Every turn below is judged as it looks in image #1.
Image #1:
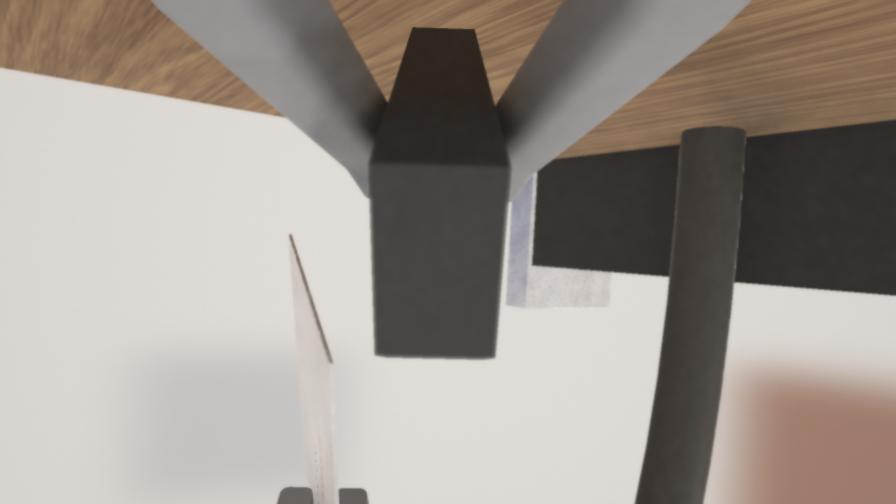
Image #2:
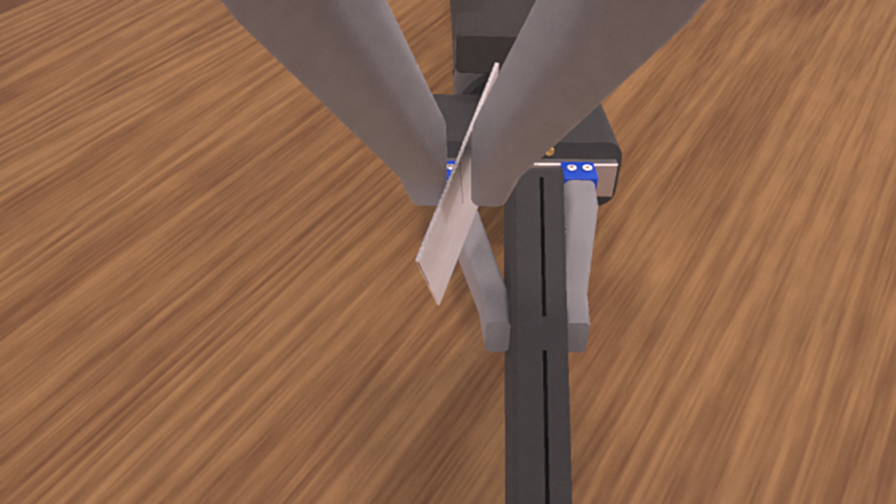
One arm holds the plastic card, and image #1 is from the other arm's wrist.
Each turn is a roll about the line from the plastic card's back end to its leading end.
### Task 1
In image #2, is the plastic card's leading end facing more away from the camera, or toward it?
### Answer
Away

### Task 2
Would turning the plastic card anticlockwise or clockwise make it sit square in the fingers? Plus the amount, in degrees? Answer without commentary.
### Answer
Clockwise, 20°

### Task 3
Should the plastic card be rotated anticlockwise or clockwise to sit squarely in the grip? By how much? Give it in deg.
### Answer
Clockwise, 20°
